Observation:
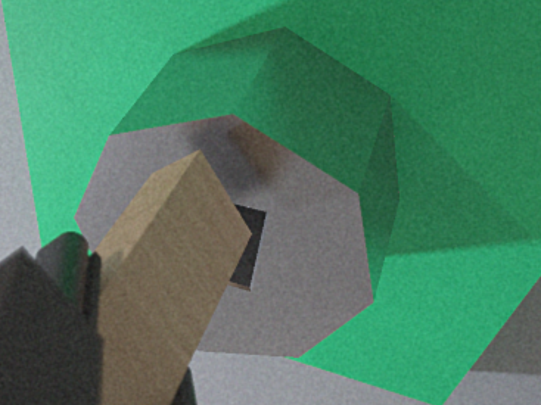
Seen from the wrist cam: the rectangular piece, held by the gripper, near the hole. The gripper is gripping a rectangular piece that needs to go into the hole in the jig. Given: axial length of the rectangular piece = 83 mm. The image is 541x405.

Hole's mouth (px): (225, 245)
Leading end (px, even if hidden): (203, 200)
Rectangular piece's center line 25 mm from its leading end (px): (165, 263)
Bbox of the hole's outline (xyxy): [190, 197, 265, 289]
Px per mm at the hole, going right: 3.7
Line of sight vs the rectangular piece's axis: 36.5°
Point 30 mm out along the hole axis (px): (186, 324)
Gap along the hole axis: 9 mm
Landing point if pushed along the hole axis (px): (215, 180)

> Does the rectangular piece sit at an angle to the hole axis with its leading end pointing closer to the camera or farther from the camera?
Farther

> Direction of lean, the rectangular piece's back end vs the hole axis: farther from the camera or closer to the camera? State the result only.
Closer

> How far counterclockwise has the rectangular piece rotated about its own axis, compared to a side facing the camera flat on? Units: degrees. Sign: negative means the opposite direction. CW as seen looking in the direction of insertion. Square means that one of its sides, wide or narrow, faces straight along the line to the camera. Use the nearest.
-31.1

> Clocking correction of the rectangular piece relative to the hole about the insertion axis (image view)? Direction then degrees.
CW 39.2 deg

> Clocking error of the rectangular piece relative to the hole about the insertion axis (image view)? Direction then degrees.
CCW 39.2 deg

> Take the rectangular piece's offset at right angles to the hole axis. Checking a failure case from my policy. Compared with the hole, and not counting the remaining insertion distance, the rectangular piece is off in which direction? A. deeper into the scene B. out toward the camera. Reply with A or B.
B

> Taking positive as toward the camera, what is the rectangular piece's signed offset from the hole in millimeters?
+18 mm
